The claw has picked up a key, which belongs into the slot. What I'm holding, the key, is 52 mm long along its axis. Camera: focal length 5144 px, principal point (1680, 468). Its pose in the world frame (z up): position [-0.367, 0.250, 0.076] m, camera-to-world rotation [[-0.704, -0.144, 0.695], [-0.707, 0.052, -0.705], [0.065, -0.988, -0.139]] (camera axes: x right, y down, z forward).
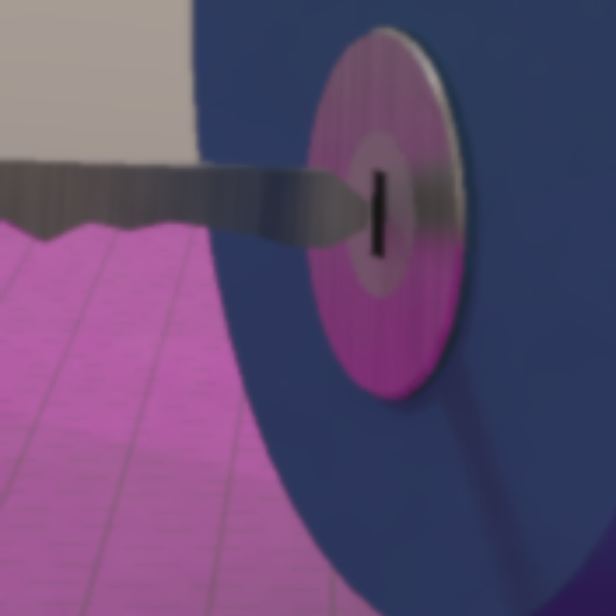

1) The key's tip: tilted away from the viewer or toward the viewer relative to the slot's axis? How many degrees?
0°
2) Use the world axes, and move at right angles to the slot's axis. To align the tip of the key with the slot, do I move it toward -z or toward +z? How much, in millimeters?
0 mm
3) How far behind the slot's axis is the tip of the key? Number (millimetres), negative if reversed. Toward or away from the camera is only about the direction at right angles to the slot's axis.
1
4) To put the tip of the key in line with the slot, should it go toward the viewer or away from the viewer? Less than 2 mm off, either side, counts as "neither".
neither
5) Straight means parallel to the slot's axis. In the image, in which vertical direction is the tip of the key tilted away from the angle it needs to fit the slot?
Down
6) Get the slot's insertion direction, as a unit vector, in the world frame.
[-0.12, -0.99, 0.00]
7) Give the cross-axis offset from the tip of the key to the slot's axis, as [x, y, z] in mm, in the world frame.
[-0.7, 0.1, 0.0]
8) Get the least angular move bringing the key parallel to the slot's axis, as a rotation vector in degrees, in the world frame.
[-2, 0, 0]
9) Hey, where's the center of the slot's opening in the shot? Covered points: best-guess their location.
(379, 214)
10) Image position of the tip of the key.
(361, 213)
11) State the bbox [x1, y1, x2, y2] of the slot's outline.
[370, 168, 388, 259]
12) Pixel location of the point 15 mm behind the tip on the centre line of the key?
(166, 206)
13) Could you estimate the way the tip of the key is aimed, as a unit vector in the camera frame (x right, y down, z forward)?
[0.78, 0.00, 0.62]
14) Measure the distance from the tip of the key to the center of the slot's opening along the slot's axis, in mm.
1 mm
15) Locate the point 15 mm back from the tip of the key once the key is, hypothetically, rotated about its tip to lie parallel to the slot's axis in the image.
(165, 214)
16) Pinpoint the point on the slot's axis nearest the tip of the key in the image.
(366, 214)
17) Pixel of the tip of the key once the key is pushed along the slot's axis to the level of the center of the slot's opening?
(375, 213)
